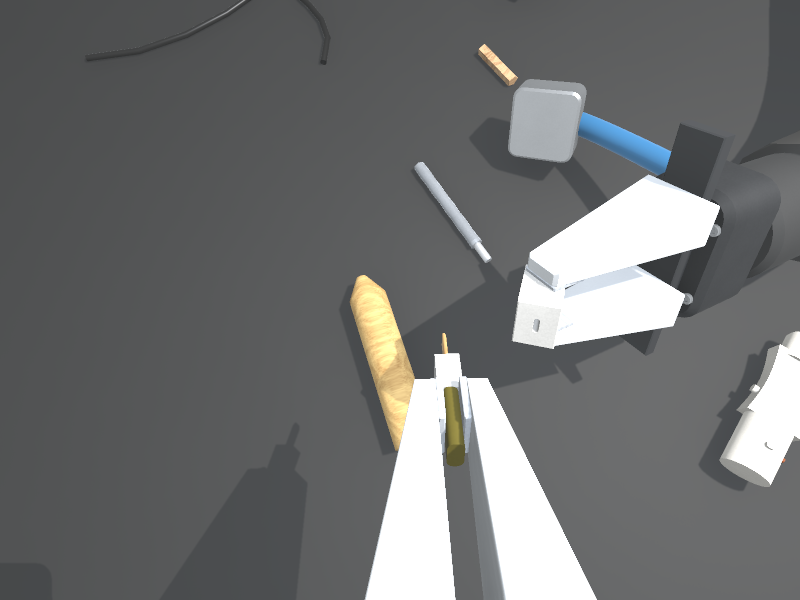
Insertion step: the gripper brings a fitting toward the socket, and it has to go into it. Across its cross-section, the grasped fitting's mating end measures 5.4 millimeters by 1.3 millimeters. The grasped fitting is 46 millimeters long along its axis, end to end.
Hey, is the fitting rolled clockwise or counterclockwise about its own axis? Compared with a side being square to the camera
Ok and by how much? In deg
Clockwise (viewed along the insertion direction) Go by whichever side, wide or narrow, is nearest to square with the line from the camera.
6° clockwise

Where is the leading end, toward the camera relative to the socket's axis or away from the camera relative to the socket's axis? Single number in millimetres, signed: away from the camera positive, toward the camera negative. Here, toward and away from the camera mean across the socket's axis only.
-3.5

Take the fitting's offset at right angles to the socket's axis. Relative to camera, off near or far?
Near

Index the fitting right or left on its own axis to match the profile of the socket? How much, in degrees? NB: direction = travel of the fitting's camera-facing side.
0°

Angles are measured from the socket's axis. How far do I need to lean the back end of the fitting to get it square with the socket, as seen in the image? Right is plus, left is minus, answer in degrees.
-18°

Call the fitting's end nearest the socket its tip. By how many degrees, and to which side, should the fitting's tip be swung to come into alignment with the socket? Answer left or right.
18 degrees, right

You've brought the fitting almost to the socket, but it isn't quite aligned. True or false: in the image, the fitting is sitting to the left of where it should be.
True

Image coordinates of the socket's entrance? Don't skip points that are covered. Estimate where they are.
[536, 325]

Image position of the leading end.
[443, 337]

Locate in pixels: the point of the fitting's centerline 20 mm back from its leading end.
[448, 381]

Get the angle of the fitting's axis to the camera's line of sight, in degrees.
43

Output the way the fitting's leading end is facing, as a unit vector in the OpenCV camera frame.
[0.00, -0.62, 0.79]

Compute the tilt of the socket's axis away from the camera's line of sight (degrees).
40

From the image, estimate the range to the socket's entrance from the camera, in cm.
19.3 cm

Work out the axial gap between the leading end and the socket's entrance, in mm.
22.7

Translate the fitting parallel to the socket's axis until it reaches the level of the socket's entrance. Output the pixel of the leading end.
[458, 297]

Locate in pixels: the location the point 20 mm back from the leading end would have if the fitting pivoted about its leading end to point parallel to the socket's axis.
[427, 379]
